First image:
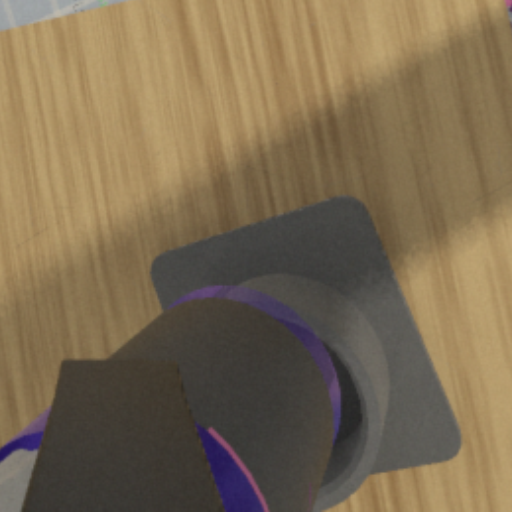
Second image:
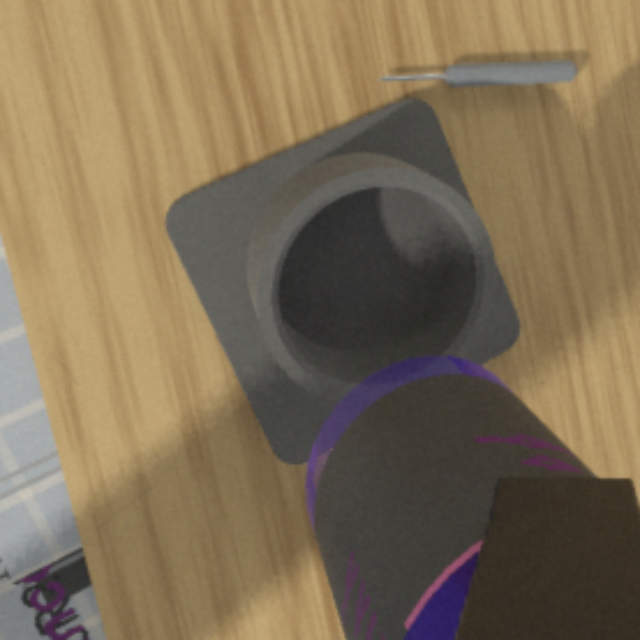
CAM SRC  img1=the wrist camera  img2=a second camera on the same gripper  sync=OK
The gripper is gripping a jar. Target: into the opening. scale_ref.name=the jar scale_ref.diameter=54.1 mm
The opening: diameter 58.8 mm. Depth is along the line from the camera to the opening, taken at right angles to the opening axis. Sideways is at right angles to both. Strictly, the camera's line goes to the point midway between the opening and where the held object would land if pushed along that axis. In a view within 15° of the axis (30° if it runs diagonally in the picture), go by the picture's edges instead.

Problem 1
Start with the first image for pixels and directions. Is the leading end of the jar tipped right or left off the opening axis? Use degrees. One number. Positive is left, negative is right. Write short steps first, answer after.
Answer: Leading end at (239, 383)
30 mm back along its center line: (207, 429)
If it were straight, that would be at (207, 429)
The difference has a component of 0.0 px left
At about 4.53 px/mm, that's 0.0 / 4.53 = 0.0 mm
Its rear end leans asin(0.0 / 30) = 0° that way
=> 0
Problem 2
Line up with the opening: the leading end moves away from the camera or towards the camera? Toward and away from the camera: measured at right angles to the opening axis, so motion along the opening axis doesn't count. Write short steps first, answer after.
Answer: The first image: leading end at (239, 383), opening at (270, 405)
The second image: leading end at (420, 465), opening at (382, 287)
Let g be the gap along the axis, d the offset away from the first image's camera, and s the offset to the right in the first image
s ≈ -10.6 mm
In the first image it looks -0.1 mm out along the axis: 0.43 g + 0.9 d + 0.04 s = -0.1
In the second image it looks 37.3 mm out along the axis: 0.33 g - 0.36 d - 0.87 s = 37.3
Solving: g = 56.2 mm, d = -26.5 mm
=> away
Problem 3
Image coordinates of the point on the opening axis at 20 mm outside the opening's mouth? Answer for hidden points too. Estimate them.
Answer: (256, 430)
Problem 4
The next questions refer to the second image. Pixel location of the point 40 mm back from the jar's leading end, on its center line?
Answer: (473, 554)
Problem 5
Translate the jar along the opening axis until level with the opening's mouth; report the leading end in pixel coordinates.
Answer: (371, 383)
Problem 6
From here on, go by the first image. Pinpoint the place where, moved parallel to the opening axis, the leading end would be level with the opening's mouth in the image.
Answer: (280, 323)
